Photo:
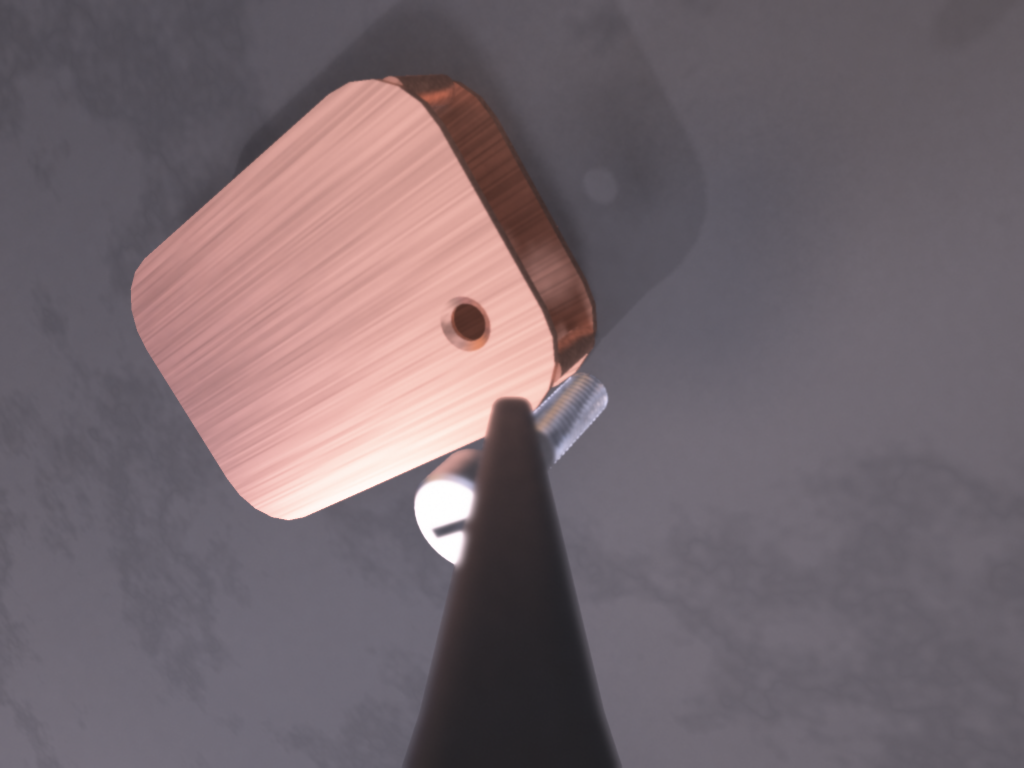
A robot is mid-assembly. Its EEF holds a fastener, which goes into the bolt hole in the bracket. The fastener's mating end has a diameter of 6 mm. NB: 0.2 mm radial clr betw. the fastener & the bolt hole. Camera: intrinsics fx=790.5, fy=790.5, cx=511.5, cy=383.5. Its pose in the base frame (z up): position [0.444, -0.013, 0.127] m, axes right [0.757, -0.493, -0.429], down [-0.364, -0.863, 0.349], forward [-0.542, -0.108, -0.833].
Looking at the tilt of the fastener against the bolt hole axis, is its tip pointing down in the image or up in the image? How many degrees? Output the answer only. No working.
Up, 6 degrees
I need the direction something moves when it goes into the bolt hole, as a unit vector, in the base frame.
[0.00, 0.00, -1.00]
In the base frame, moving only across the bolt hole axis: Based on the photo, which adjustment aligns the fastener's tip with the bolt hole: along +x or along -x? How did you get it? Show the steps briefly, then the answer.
Move right ≈ -27.8 mm, along [0.84, -0.55, 0.00]
Move down in the image ≈ 0.1 mm, along [-0.55, -0.84, 0.00]
x: -27.8 × 0.84 + 0.1 × -0.55 = -23.4 mm
Final answer: -x
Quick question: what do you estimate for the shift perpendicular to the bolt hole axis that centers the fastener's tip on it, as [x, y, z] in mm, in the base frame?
[-23.3, 15.1, 0.0]
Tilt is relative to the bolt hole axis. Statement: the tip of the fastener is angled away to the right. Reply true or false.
true
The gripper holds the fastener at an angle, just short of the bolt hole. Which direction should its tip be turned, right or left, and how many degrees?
Left, 4 degrees
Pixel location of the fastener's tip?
[587, 392]
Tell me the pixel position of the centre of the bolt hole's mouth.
[465, 324]
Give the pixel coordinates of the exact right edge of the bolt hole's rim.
[482, 326]
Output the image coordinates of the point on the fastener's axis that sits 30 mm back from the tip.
[461, 522]
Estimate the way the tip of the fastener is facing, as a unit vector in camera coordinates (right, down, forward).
[0.49, -0.42, 0.76]
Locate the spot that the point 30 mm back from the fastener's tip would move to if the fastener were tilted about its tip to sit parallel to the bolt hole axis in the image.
[479, 502]
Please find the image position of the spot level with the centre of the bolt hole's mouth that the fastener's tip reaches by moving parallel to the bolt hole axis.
[630, 349]
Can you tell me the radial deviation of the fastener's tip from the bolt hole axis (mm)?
27.8 mm
